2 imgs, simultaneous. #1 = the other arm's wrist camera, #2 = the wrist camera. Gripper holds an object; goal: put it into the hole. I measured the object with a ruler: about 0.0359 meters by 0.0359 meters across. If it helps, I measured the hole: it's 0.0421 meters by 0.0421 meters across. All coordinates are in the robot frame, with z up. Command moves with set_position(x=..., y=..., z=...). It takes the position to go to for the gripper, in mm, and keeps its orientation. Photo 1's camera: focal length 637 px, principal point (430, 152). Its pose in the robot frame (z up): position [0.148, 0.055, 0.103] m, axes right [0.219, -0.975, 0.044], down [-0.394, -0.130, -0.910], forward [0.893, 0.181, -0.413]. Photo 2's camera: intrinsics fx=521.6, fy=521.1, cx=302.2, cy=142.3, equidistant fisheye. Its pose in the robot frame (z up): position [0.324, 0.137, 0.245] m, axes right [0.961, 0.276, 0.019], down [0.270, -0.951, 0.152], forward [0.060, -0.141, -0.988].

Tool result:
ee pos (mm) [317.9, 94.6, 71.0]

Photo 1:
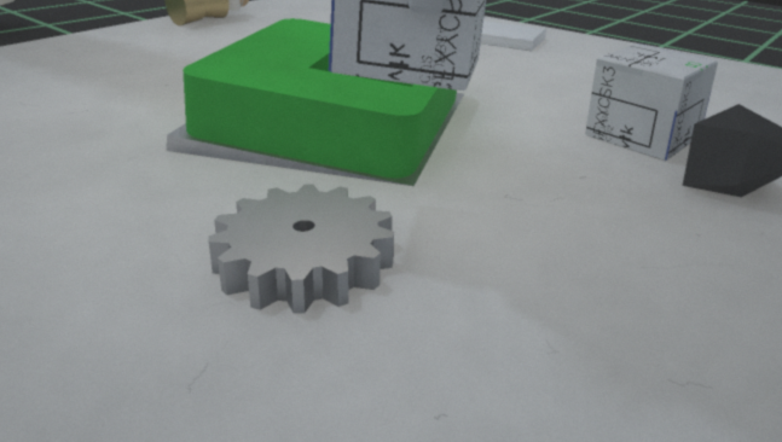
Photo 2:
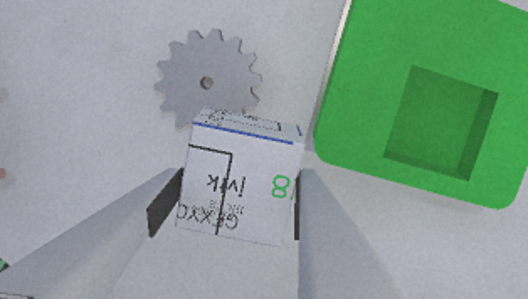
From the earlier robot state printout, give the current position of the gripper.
[317.9, 94.6, 71.0]
